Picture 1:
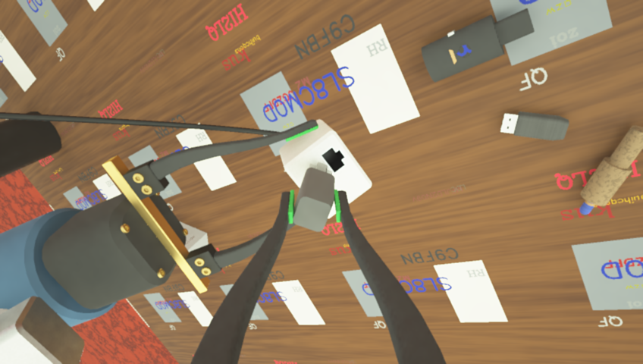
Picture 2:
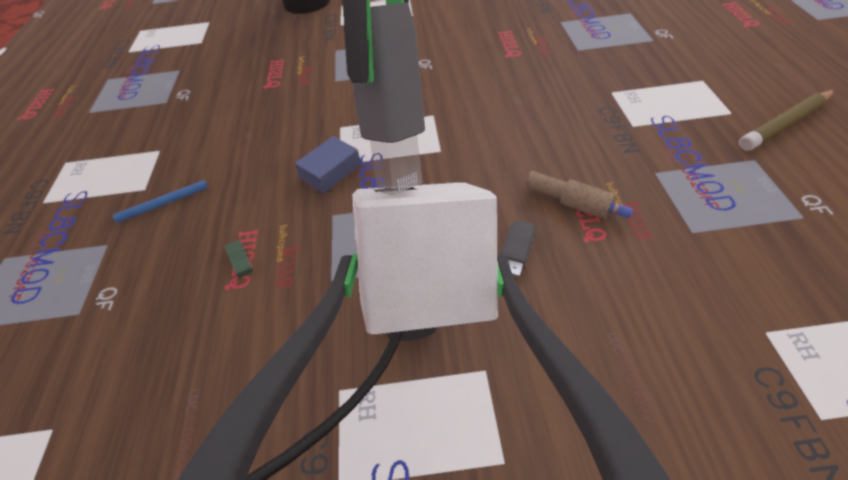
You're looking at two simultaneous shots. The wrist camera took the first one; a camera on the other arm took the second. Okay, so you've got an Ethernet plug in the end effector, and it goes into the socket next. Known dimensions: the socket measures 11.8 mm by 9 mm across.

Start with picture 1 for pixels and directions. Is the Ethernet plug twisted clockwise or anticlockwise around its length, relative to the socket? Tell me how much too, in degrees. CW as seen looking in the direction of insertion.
35 degrees anticlockwise
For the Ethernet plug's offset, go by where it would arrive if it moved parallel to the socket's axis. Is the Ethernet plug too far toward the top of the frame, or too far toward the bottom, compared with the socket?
Too far toward the bottom
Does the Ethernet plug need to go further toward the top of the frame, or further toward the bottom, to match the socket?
Further toward the top
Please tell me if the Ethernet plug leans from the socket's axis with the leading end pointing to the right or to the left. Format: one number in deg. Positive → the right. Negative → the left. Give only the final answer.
+14
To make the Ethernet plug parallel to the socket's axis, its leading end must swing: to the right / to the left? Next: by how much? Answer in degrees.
14 degrees left
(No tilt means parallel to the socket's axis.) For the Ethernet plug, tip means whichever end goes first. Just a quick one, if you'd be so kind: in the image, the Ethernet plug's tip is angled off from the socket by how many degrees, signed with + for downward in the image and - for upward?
-2°
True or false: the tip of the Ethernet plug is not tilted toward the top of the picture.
False
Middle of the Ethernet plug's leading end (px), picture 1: (319, 173)
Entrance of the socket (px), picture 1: (333, 160)
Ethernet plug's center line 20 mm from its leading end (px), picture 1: (316, 188)
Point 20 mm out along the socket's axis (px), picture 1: (342, 171)
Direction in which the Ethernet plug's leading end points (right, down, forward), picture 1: [0.05, -0.36, 0.93]
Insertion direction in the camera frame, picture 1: [-0.18, -0.32, 0.93]
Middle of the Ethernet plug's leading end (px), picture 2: (400, 187)
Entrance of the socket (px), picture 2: (395, 189)
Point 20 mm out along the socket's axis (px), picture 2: (391, 122)
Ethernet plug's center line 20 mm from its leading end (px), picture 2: (391, 116)
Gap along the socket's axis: 1.7 mm
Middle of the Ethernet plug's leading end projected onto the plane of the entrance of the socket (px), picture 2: (400, 193)
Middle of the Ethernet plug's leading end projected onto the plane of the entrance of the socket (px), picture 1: (318, 172)
